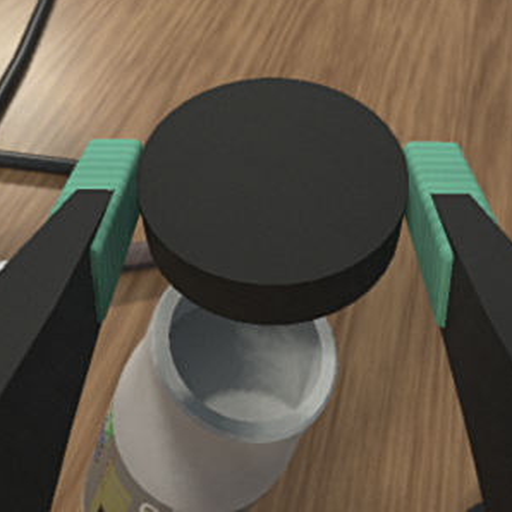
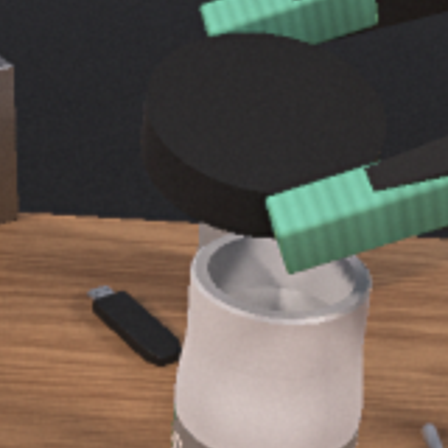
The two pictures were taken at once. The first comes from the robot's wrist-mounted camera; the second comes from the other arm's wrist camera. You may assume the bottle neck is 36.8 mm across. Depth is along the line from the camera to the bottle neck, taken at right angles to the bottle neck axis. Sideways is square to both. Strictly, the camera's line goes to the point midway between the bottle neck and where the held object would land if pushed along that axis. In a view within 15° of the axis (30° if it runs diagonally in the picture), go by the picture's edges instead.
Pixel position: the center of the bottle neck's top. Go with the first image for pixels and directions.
(247, 340)

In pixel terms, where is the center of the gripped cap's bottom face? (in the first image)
(272, 210)

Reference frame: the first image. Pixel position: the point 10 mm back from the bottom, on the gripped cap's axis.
(272, 172)

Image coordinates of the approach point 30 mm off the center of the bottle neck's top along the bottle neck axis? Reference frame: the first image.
(298, 252)

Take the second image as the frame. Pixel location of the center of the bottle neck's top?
(281, 271)

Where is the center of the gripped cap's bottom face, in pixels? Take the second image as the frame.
(256, 154)

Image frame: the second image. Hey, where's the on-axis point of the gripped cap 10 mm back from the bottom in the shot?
(265, 113)

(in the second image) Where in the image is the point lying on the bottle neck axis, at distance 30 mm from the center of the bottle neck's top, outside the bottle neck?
(296, 135)

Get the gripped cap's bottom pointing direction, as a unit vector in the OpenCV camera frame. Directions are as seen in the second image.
[-0.09, 0.63, 0.77]

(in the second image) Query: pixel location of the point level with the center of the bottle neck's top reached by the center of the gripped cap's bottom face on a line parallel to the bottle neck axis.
(245, 284)

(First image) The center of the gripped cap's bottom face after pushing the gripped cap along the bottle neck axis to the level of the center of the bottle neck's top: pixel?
(229, 296)

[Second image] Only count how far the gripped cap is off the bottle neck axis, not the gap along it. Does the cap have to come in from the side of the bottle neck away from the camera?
No

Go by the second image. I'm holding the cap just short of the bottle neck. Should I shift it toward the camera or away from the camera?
I should shift it away from the camera.

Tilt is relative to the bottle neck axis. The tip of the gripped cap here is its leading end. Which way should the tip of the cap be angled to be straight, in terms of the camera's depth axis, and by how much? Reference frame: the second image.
Toward the camera, 16°

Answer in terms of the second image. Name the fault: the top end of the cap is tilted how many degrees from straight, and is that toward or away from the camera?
16 degrees toward the camera

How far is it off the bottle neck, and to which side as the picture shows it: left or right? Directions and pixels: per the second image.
6.9 mm to the left

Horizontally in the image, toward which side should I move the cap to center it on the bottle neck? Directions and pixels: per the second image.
The right.

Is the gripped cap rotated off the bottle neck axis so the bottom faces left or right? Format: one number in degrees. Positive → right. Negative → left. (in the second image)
-5

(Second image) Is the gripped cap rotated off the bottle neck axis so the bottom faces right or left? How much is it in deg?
Left, 5°
